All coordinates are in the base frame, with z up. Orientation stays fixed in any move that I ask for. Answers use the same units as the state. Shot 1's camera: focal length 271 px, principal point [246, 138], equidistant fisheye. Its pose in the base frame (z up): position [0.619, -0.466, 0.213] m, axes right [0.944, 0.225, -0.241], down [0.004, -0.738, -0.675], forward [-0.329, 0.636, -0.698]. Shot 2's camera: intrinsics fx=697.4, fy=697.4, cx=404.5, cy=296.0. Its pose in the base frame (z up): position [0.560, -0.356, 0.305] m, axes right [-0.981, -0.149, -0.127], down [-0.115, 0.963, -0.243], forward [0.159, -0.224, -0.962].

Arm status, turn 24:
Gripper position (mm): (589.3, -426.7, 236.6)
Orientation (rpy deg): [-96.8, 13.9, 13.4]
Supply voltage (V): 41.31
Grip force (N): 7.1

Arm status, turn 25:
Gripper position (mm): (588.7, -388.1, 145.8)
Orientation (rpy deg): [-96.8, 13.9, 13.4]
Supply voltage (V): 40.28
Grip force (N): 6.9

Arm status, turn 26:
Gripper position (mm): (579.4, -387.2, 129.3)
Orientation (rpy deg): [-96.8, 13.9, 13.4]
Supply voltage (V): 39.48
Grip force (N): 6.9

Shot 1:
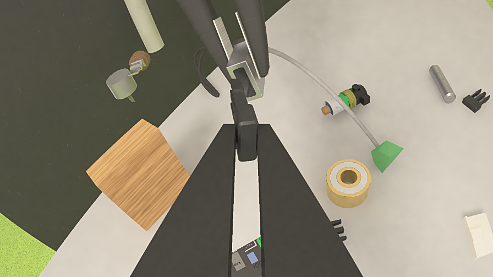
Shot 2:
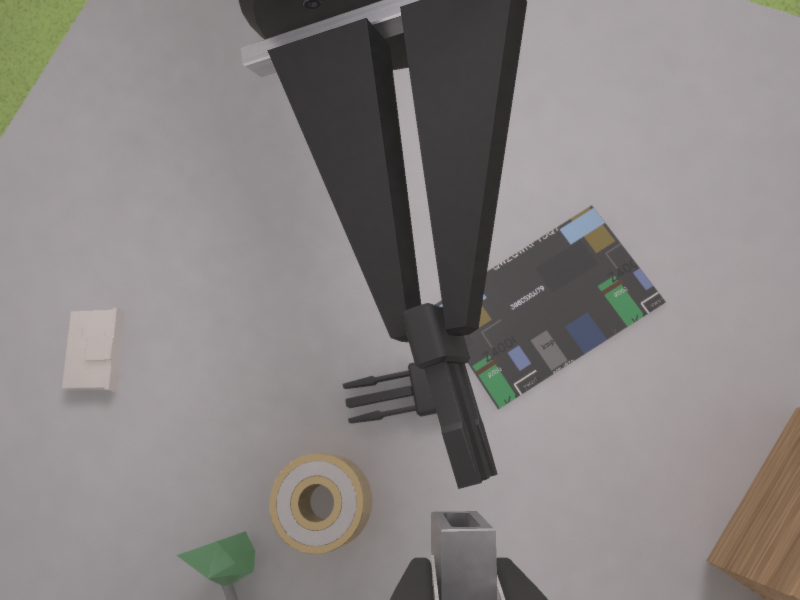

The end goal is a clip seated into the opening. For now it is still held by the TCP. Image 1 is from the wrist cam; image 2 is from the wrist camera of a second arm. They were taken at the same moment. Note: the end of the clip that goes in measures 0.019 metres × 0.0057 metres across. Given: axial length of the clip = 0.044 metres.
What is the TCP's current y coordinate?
-387.2 mm

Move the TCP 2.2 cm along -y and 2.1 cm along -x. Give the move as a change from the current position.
(-21.0, -22.0, 0.0)
